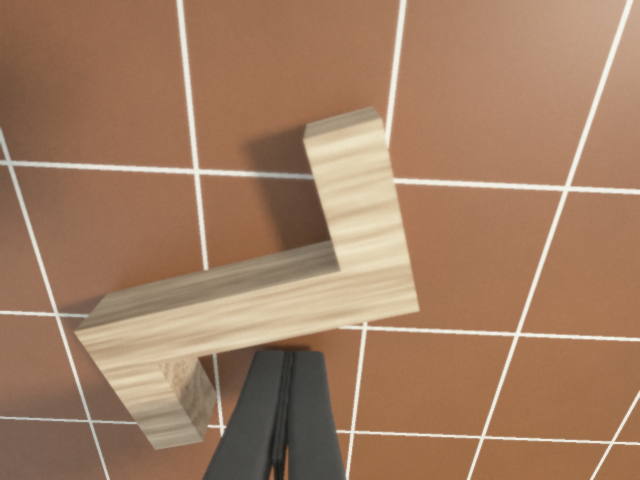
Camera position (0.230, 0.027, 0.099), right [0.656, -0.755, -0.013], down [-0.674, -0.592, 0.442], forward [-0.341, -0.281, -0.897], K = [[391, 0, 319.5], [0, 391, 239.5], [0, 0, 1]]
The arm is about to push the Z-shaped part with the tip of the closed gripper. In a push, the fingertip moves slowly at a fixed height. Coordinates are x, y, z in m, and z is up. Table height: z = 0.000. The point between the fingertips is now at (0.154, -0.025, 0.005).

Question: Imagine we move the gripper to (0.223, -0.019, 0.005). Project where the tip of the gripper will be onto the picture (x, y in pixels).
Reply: (443, 201)

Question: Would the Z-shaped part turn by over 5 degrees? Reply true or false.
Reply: true

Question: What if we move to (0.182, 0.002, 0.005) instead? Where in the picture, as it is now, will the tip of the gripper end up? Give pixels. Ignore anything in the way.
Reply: (277, 261)

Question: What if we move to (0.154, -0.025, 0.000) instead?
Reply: (291, 355)

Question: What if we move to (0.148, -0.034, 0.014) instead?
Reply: (298, 412)
